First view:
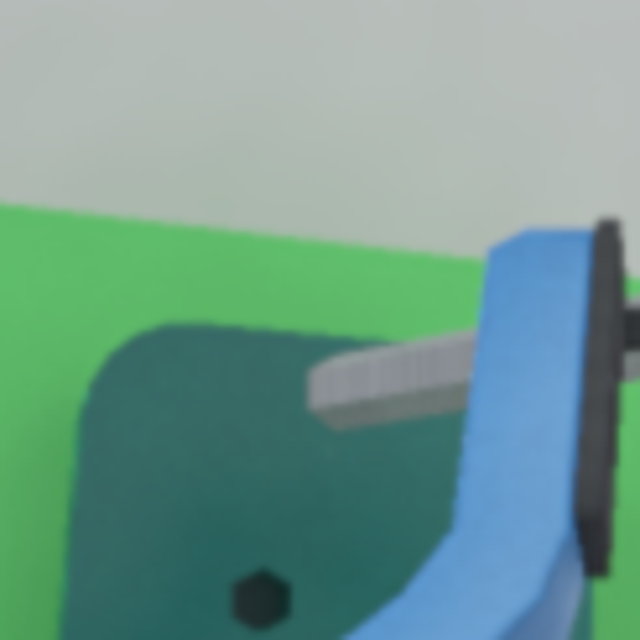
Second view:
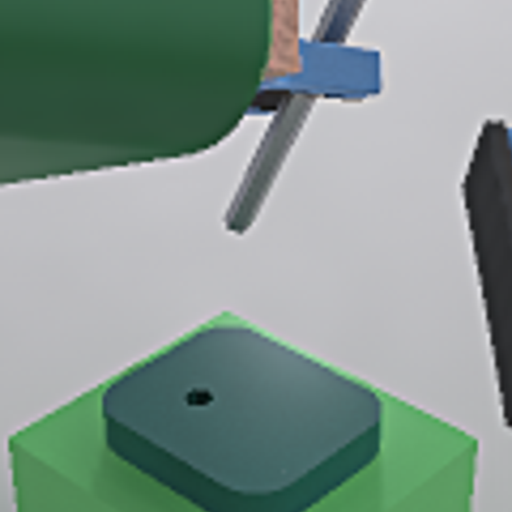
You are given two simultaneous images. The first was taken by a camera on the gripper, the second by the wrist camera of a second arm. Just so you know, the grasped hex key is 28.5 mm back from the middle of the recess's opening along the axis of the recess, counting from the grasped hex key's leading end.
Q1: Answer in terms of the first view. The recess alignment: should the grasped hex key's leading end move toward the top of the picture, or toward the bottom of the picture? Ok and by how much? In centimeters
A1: Down, 1.10 cm
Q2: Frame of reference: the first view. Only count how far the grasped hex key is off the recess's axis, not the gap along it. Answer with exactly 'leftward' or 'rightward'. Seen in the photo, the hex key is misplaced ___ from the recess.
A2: leftward
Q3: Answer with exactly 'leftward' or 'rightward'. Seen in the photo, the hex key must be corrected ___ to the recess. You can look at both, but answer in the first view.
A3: rightward
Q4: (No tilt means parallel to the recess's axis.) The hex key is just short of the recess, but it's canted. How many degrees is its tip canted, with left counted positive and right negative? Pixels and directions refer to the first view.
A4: +27°
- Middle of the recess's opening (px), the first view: (261, 600)
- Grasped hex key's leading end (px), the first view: (332, 393)
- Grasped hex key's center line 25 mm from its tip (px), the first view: (631, 339)
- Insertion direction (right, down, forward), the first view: [-0.42, 0.20, 0.88]
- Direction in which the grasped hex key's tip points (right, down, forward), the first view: [-0.79, 0.14, 0.60]
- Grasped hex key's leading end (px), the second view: (236, 223)
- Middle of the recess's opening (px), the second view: (199, 397)
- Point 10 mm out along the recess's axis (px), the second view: (197, 348)
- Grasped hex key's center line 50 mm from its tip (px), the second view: (346, 2)
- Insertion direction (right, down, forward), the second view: [0.09, 0.87, 0.49]
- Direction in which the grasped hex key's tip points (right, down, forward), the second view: [-0.22, 0.63, 0.75]
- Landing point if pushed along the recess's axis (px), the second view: (239, 366)
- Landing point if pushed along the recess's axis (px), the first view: (256, 455)
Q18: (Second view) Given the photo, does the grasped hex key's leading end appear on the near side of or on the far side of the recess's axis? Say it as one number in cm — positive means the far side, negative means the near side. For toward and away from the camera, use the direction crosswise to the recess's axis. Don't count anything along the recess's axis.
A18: +0.85
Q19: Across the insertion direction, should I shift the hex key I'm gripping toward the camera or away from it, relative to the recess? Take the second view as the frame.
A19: I should shift it toward the camera.
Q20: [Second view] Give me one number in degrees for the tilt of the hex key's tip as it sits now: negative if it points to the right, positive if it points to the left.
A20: +19°
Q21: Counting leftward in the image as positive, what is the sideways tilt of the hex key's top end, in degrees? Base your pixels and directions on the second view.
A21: -19°
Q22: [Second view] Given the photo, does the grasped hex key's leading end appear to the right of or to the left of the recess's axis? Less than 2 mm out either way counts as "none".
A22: Right
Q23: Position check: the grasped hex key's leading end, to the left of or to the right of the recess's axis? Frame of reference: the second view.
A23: Right
